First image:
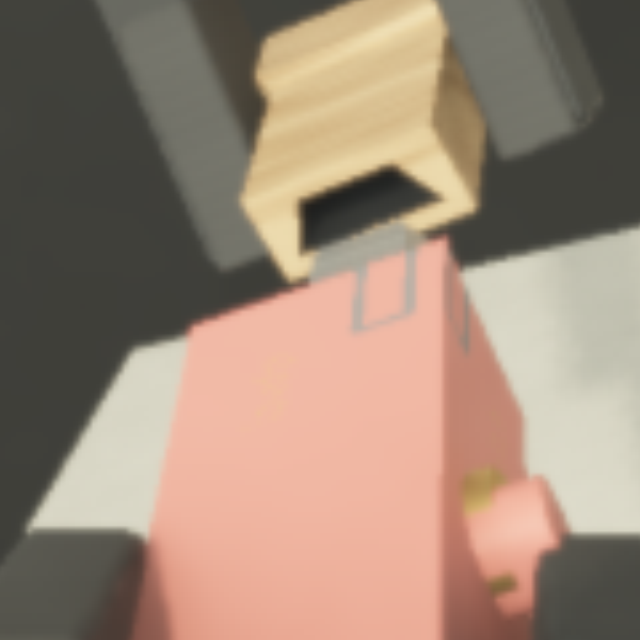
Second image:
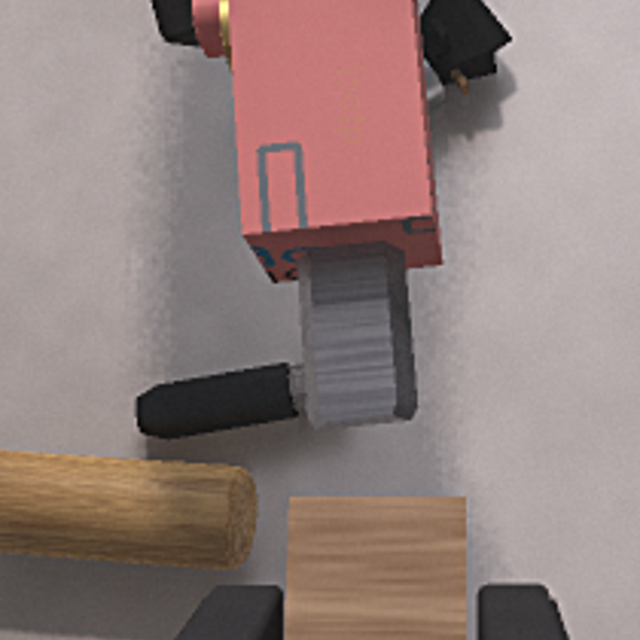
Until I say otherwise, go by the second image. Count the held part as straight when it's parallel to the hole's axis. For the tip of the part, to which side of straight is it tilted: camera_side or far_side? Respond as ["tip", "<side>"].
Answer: ["tip", "far_side"]
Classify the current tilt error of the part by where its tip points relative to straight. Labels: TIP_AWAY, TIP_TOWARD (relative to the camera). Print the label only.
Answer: TIP_AWAY
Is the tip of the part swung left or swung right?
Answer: It's swung right.
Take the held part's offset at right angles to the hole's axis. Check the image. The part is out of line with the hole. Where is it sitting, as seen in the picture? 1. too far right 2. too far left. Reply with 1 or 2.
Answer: 2
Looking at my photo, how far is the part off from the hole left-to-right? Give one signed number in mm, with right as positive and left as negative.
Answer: -2 mm
